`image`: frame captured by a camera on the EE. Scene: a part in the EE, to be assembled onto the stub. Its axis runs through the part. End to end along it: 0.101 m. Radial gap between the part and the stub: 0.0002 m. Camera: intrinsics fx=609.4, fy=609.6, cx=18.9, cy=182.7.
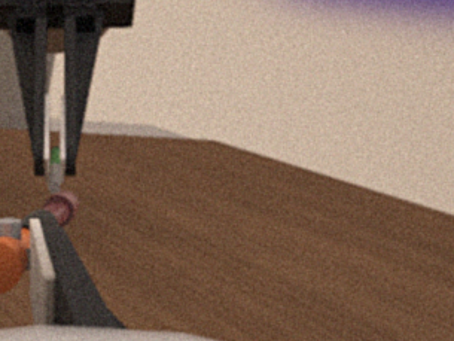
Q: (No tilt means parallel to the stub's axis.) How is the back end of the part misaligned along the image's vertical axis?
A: Tilted up
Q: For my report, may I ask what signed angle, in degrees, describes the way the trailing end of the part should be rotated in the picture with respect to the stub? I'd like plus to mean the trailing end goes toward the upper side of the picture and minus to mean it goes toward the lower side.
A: -3°
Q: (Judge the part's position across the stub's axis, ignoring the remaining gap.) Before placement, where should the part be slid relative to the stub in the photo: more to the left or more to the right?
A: It should be slid more to the left.
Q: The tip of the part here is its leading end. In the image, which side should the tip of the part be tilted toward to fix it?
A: Left
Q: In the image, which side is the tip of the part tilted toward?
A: Right
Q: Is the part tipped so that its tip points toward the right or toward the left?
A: Its tip points toward the right.
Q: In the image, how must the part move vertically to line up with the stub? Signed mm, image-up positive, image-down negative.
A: +2.0 mm
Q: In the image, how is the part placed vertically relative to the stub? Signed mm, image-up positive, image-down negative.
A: -2.0 mm
